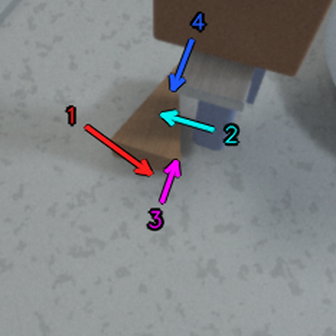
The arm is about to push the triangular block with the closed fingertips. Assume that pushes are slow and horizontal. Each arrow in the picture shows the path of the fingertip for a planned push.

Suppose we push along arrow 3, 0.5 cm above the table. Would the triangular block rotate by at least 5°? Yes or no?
Yes
